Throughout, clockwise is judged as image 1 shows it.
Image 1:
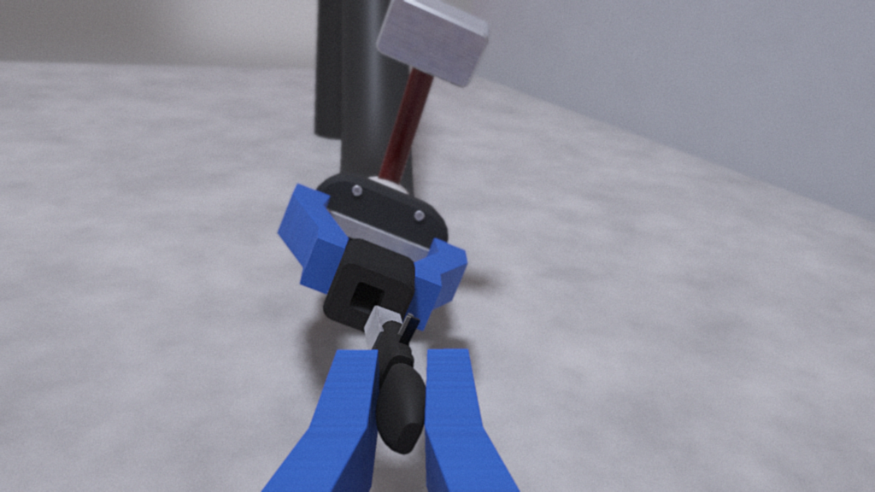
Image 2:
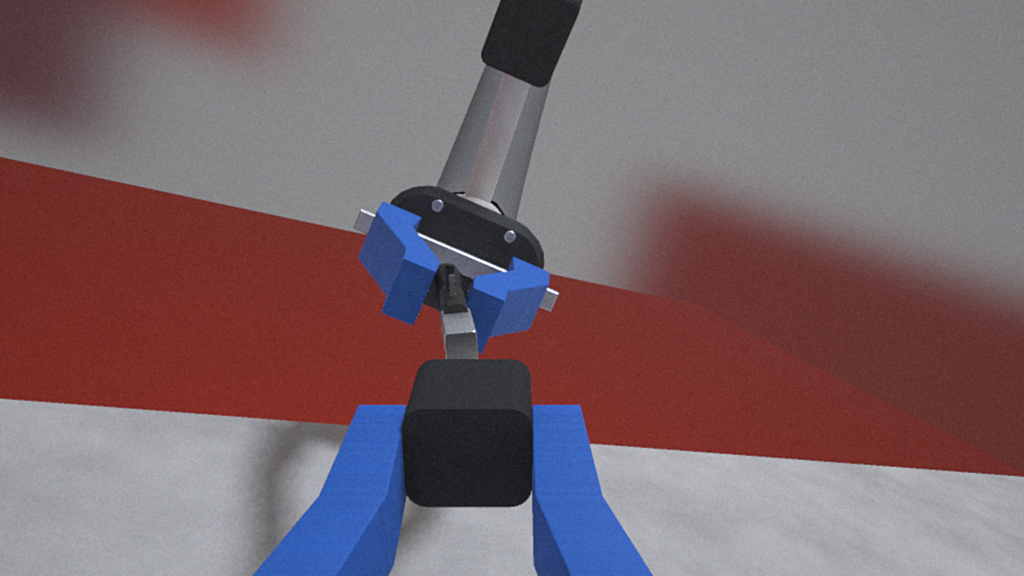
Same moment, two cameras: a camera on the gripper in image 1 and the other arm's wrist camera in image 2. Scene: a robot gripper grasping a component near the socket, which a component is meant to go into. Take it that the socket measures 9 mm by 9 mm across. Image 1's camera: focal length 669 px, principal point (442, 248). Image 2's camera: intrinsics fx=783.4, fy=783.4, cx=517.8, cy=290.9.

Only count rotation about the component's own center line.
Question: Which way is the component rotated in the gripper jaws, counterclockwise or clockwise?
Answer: clockwise

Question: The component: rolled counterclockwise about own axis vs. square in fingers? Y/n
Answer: no

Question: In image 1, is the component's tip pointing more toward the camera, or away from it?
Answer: away
